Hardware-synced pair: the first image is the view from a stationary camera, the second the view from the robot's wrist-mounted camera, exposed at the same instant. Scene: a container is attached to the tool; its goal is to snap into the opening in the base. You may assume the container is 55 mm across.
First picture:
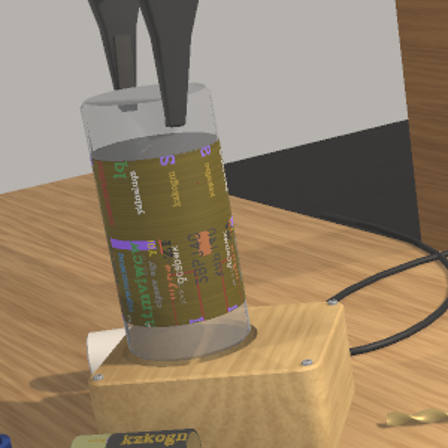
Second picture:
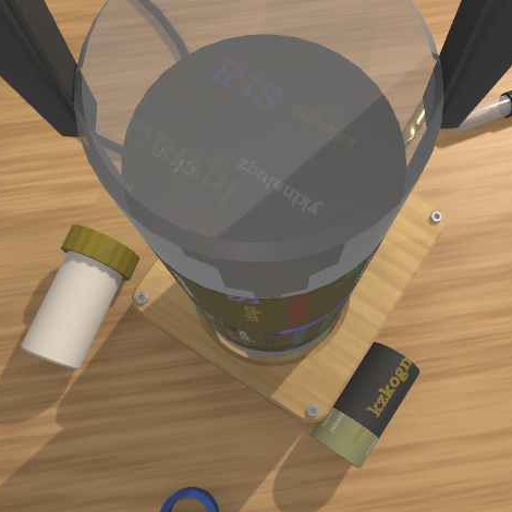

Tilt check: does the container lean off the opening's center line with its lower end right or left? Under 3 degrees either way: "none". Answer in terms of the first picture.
none
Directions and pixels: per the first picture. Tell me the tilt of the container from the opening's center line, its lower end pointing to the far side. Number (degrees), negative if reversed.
0
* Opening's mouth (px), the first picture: (190, 341)
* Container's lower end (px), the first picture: (190, 340)
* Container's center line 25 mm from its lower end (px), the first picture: (181, 288)
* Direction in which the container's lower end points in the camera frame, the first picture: [0.09, 0.93, 0.36]
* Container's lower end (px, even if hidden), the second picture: (272, 287)
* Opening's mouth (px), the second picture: (272, 288)
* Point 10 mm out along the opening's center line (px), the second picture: (271, 280)
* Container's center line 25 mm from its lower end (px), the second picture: (270, 266)
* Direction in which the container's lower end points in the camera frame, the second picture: [0.00, 0.15, 0.99]
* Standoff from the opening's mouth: 0.3 mm
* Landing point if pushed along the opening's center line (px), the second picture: (272, 287)
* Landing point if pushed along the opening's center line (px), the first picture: (191, 341)
